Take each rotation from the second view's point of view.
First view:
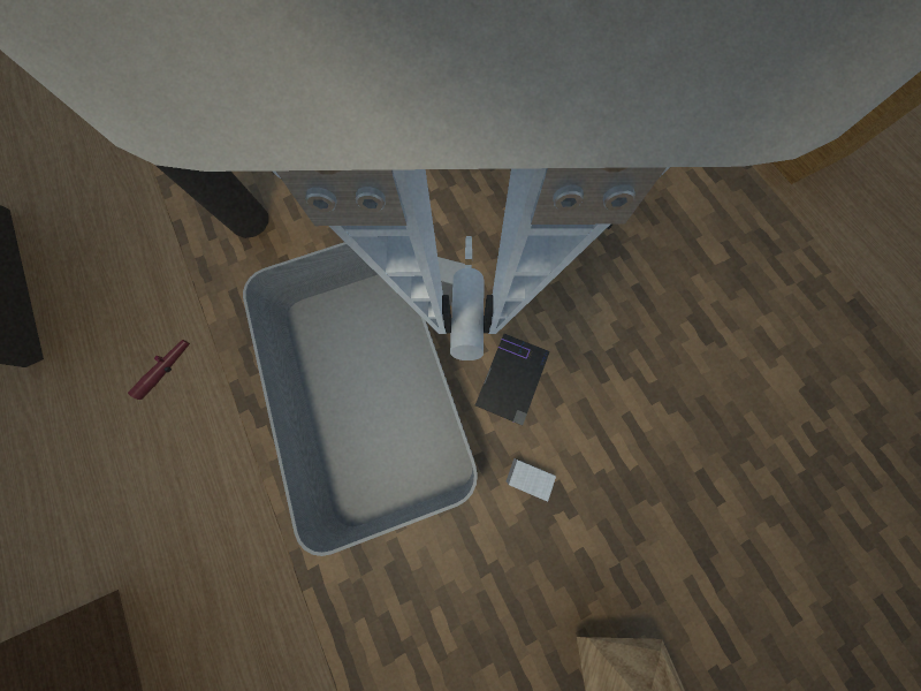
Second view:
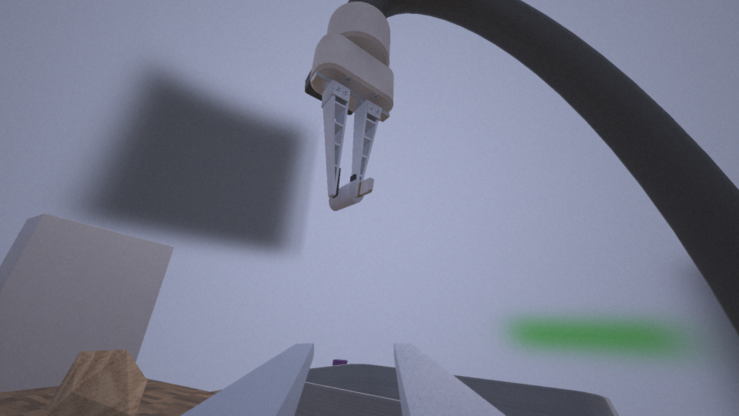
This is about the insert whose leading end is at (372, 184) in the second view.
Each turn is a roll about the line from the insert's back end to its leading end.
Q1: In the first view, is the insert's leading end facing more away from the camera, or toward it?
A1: away
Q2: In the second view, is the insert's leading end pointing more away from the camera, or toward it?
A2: toward
